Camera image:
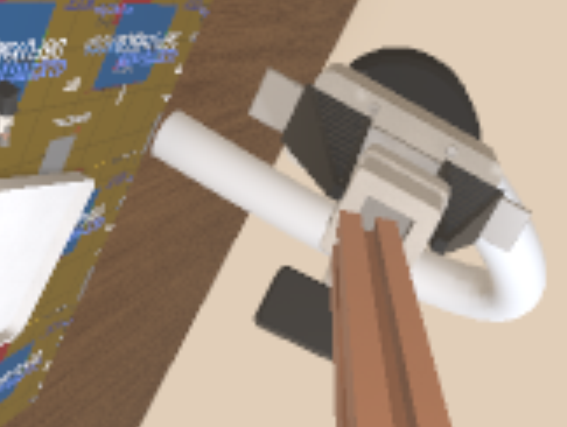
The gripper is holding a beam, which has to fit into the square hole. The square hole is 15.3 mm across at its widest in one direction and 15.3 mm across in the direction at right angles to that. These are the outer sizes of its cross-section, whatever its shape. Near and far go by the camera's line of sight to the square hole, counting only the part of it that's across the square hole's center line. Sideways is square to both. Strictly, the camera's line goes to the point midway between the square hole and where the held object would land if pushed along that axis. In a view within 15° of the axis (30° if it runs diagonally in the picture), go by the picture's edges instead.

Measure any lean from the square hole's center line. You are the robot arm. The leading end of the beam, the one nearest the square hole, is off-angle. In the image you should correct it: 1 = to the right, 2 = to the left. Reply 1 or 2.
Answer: 1
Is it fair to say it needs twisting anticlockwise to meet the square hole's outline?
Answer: No
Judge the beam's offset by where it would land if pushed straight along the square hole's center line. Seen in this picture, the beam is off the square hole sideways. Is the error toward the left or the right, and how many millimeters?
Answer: Toward the left, 3.1 mm
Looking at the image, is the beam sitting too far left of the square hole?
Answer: Yes
